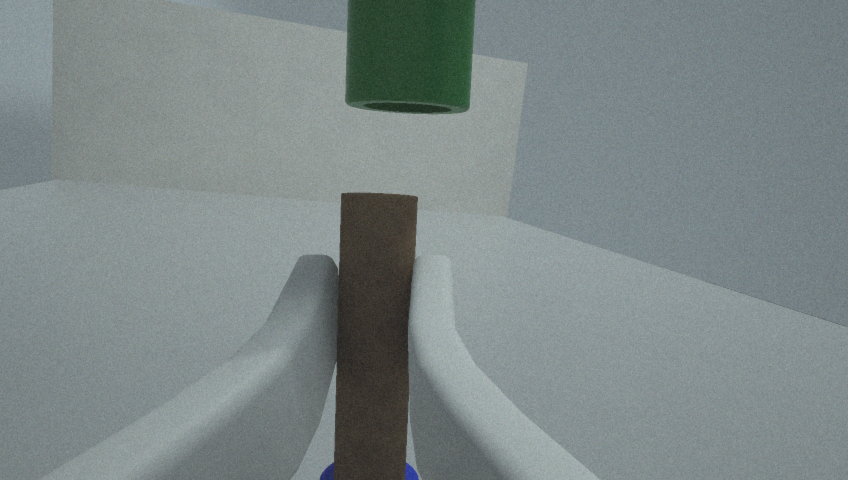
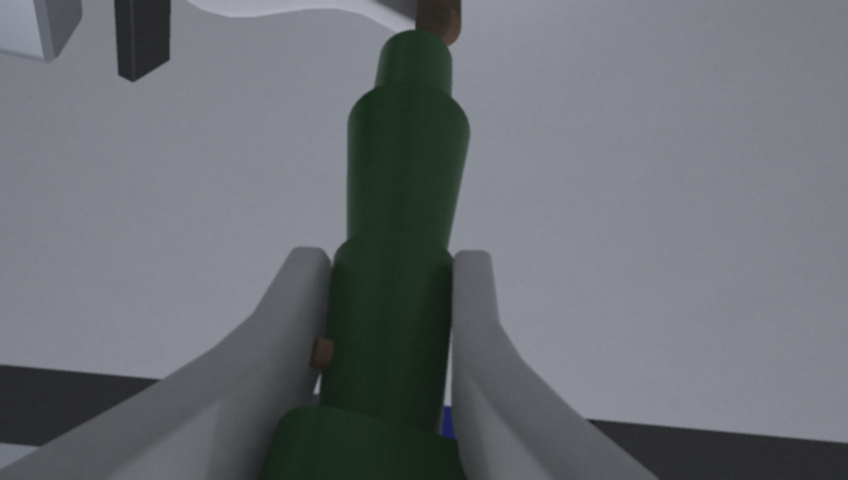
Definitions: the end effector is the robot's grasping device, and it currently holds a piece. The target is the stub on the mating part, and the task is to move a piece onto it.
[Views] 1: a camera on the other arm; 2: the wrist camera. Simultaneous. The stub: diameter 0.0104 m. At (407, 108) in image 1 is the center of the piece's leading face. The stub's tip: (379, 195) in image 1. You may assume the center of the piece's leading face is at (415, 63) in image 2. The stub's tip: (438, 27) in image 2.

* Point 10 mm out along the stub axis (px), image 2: (436, 51)

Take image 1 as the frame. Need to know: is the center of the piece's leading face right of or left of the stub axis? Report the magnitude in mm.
Right, 3 mm
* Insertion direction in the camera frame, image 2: [0.05, -0.76, 0.65]
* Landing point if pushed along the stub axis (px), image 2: (418, 35)
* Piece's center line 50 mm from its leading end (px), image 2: (397, 242)
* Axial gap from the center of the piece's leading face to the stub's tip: 11 mm
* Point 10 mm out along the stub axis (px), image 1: (382, 120)

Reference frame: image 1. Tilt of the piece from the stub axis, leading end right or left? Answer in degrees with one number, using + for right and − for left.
0

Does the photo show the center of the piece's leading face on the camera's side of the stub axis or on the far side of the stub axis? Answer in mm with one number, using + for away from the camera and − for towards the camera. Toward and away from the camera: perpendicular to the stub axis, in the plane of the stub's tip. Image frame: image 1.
-4

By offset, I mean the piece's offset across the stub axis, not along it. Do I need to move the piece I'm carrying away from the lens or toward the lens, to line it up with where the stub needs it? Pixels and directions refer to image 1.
I need to move it away from the lens.
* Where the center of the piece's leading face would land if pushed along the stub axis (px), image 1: (403, 197)
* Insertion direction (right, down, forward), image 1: [-0.05, 0.99, 0.13]
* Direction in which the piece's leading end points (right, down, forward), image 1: [-0.05, 0.99, 0.13]
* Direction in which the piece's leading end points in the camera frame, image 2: [0.05, -0.76, 0.65]
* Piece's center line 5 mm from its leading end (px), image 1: (409, 67)
